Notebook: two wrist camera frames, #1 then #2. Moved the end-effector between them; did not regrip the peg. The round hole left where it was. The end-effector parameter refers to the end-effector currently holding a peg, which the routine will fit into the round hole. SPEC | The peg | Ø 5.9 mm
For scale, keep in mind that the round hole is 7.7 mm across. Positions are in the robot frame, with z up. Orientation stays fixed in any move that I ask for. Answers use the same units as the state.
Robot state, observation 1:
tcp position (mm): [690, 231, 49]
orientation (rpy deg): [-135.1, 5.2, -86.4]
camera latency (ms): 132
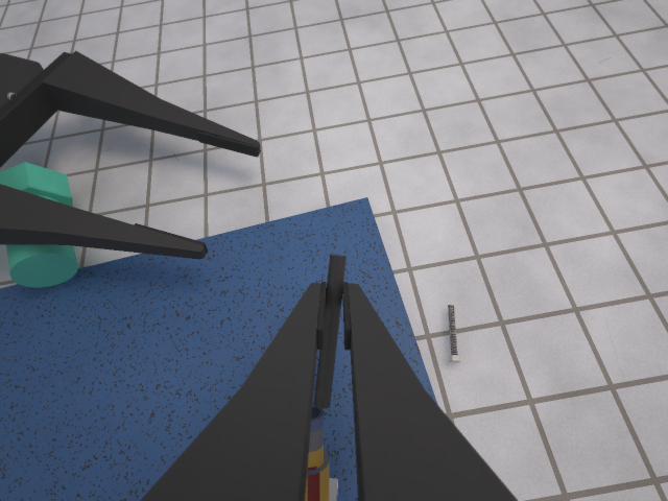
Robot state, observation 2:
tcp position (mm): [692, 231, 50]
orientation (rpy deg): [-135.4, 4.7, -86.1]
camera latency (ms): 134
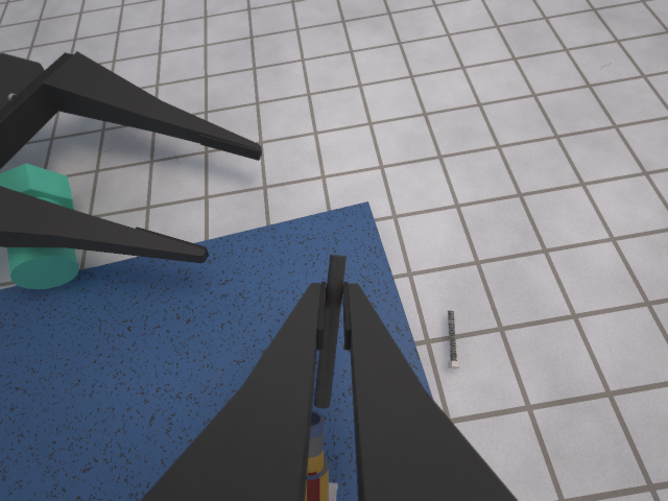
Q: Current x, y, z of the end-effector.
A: [692, 231, 50]
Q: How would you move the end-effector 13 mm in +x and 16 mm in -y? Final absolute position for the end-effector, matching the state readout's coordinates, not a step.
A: [705, 215, 50]
